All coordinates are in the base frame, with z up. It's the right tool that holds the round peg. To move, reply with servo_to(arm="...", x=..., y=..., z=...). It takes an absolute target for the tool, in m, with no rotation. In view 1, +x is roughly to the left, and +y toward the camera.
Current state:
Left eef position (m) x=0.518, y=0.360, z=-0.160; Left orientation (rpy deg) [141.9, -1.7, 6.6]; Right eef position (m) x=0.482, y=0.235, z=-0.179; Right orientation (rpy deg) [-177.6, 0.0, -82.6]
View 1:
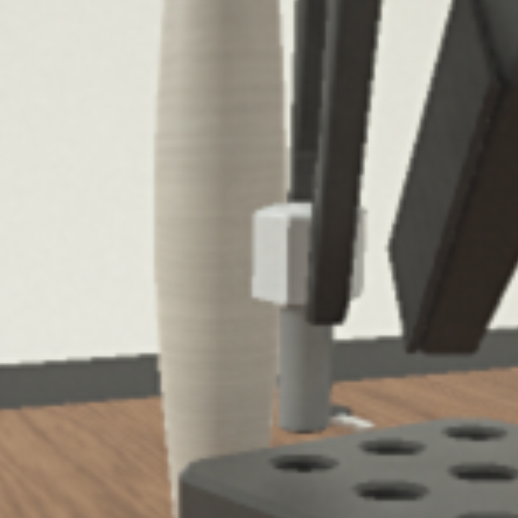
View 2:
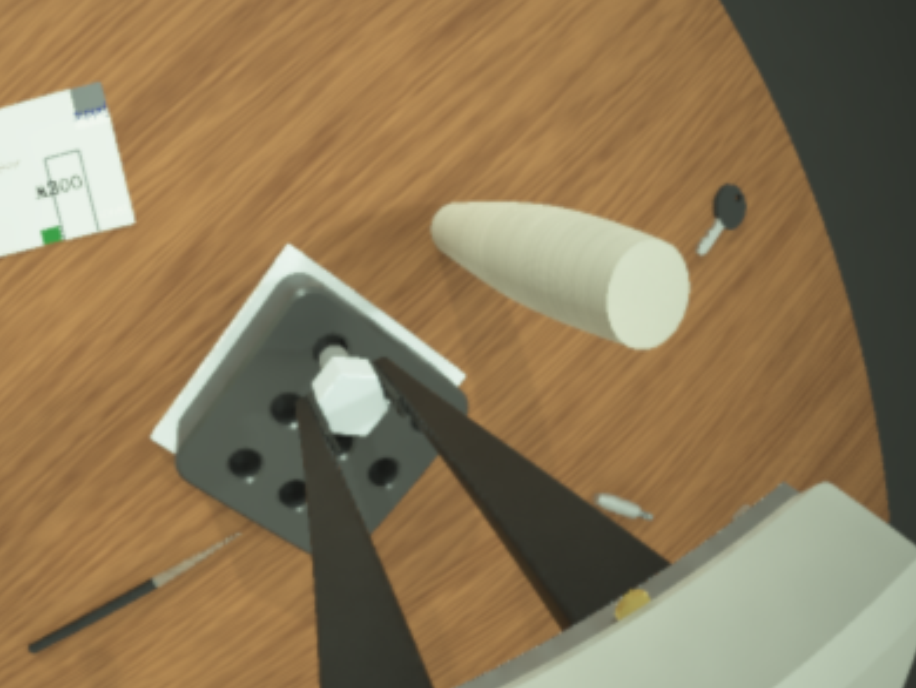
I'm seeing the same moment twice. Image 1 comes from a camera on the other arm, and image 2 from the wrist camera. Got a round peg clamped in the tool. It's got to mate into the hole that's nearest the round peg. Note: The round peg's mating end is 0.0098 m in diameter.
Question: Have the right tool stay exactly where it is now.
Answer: servo_to(arm="right", x=0.482, y=0.235, z=-0.179)

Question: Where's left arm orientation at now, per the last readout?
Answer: [141.9, -1.7, 6.6]
